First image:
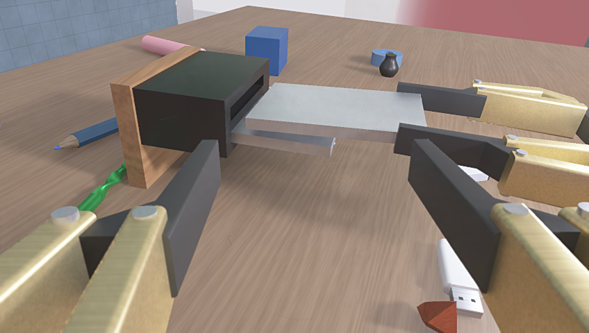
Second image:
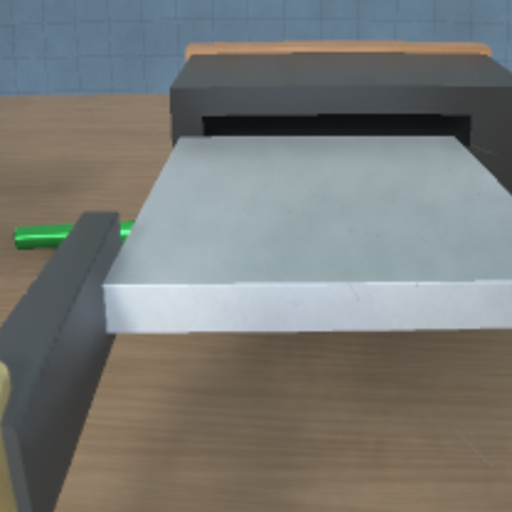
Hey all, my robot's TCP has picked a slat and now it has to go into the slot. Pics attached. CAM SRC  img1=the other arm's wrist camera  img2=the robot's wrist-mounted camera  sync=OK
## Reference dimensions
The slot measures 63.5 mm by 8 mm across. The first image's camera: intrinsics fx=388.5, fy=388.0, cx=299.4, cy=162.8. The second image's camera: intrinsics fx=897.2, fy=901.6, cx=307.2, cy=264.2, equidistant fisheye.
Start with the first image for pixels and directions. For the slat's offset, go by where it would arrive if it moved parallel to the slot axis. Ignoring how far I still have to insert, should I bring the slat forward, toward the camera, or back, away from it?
I should bring it back.
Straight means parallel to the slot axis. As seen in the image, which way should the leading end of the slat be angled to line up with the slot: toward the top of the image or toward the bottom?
top
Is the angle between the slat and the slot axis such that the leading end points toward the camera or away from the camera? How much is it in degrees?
0.6° away
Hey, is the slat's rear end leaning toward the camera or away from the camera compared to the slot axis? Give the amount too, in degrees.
0.6° toward
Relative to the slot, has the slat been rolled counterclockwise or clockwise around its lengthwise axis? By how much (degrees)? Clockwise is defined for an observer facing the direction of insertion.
0.4° clockwise
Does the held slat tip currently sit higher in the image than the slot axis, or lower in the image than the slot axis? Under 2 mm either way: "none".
lower
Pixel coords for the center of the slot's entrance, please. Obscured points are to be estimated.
(248, 95)
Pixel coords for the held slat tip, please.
(261, 103)
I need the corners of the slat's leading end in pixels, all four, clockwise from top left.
(274, 82), (274, 91), (245, 128), (244, 117)
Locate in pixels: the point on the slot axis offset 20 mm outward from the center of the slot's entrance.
(280, 99)
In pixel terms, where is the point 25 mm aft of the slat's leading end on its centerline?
(302, 106)
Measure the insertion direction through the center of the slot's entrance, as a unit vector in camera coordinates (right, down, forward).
[-0.98, -0.16, 0.15]
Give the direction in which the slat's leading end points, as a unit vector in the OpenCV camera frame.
[-0.98, -0.11, 0.17]
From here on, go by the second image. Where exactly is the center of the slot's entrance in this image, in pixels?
(337, 130)
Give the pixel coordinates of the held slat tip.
(317, 149)
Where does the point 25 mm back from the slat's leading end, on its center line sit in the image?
(323, 175)
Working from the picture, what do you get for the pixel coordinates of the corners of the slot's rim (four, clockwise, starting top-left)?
(202, 116), (471, 114), (469, 147), (203, 149)
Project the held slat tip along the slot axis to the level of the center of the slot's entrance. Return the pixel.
(316, 139)
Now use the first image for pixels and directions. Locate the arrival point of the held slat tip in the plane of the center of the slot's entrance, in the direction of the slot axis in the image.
(246, 101)
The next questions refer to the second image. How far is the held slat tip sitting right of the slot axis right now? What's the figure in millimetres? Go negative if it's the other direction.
-5
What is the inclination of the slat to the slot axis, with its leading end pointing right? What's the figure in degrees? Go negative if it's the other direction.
-0.4
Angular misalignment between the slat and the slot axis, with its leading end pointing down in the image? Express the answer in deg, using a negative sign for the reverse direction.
+2.7
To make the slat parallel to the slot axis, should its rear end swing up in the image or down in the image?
down
